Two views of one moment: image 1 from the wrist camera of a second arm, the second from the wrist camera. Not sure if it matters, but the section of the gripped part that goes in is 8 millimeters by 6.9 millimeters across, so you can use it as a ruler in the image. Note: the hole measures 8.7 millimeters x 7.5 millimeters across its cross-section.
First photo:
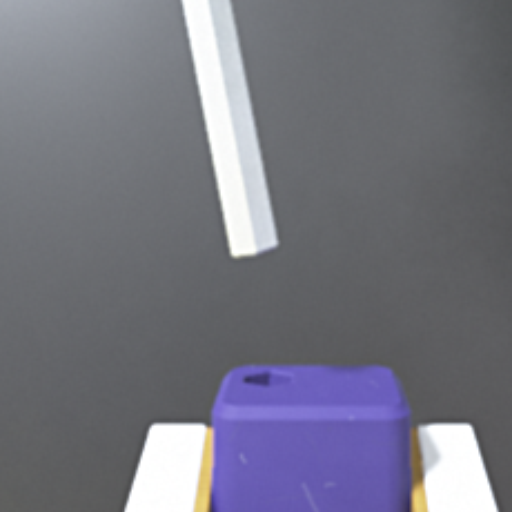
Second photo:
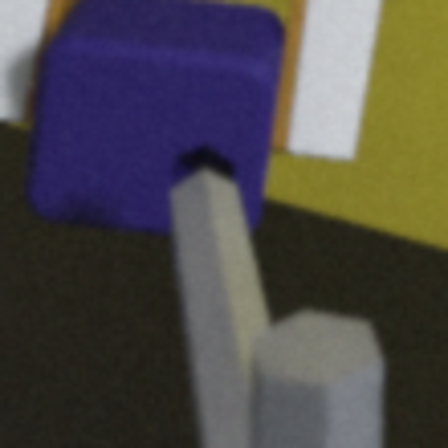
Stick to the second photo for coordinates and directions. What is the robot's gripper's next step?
Tilt the gripped part's tail end 11 deg left and 3 deg away from the camera, pivoting on its tip. Turn it 6 deg clockwise, as seen from its tail end. Shift the gripped part 0.09 cm left and 0.75 cm away from the camera. Then guide it straight in.
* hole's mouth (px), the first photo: (268, 378)
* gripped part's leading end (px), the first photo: (255, 251)
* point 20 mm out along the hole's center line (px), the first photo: (269, 250)
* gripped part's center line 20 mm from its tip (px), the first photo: (230, 123)
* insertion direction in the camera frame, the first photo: [0.00, 0.99, -0.11]
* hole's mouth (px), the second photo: (201, 179)
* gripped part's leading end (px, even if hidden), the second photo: (202, 203)
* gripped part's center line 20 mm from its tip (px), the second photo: (220, 298)
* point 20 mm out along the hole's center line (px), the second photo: (178, 262)
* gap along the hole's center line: 2.08 cm
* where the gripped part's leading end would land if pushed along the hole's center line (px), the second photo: (223, 123)
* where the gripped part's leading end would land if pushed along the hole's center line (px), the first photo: (254, 392)
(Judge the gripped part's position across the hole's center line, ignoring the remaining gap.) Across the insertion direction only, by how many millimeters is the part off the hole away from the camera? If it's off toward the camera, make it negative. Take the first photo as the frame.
-7.2 mm
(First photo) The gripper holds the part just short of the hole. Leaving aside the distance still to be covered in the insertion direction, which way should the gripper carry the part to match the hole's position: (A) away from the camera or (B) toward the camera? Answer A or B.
A
